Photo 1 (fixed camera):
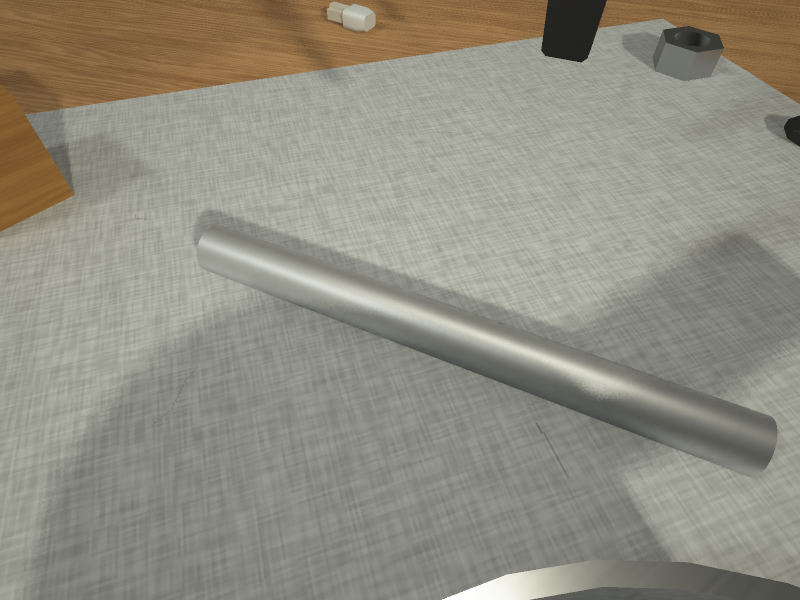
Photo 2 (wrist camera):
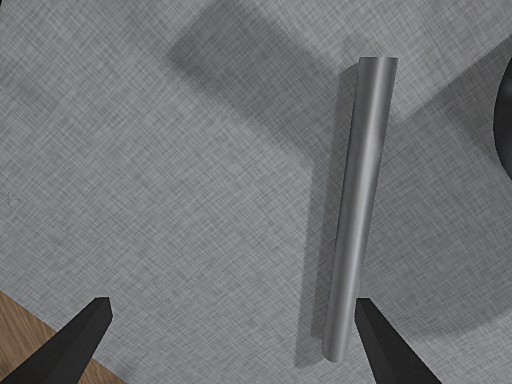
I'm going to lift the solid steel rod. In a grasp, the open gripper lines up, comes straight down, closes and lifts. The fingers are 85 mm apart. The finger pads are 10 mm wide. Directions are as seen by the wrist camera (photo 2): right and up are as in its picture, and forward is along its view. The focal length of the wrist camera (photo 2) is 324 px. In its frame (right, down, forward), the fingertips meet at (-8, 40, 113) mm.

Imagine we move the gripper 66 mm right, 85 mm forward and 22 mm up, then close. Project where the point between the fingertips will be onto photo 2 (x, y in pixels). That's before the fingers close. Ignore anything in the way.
(350, 222)

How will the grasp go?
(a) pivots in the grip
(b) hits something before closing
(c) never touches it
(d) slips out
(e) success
e
